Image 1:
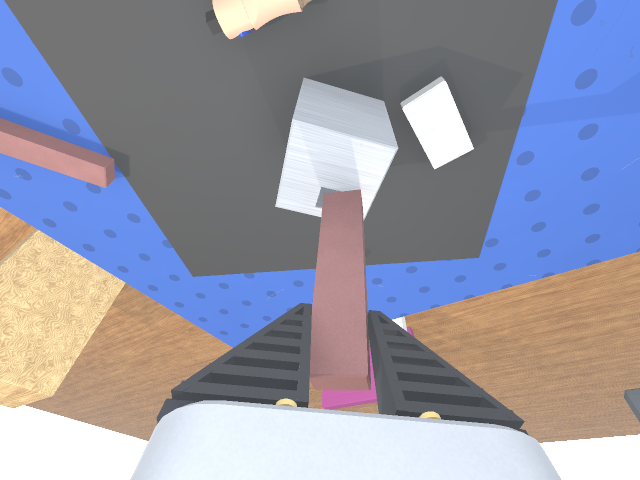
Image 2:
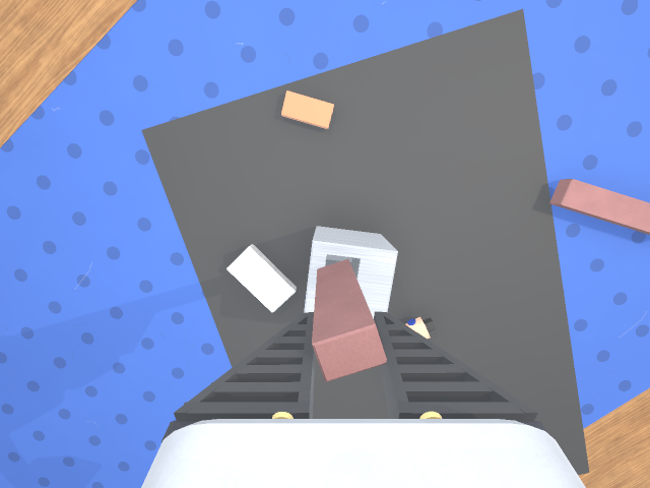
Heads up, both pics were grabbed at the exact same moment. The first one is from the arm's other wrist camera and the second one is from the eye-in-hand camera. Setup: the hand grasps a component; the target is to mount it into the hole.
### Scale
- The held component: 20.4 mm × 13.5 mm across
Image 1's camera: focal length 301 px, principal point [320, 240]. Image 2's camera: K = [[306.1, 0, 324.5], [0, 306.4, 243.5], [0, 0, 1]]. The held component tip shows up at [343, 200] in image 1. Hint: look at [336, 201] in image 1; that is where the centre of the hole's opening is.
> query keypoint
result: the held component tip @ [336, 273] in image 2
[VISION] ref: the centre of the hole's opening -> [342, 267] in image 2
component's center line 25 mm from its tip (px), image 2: [338, 285]
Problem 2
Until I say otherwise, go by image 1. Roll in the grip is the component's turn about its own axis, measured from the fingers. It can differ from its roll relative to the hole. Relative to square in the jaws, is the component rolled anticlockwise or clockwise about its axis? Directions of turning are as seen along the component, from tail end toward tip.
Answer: anticlockwise
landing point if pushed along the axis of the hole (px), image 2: [336, 272]
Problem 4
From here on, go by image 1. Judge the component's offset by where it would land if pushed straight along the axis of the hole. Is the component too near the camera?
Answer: Yes
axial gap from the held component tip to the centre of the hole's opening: 2.6 mm
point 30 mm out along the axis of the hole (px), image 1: [335, 237]
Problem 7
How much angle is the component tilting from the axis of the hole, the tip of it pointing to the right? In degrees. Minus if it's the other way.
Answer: 2
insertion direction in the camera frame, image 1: [0.04, -0.69, 0.72]
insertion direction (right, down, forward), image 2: [0.01, -0.20, 0.98]
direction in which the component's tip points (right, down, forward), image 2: [-0.01, -0.15, 0.99]
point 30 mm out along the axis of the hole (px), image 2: [344, 282]
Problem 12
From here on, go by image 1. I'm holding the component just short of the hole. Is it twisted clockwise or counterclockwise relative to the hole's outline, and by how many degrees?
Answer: Counterclockwise, 25 degrees.
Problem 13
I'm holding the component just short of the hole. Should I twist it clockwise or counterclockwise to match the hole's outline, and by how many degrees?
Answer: Clockwise, 25 degrees.
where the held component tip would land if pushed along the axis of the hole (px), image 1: [343, 197]
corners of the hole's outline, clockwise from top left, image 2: [326, 254], [360, 258], [356, 280], [324, 276]
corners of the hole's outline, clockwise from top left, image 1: [321, 187], [357, 195], [349, 214], [315, 206]
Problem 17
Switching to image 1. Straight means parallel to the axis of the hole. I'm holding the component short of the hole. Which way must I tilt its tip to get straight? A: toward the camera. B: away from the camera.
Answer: B
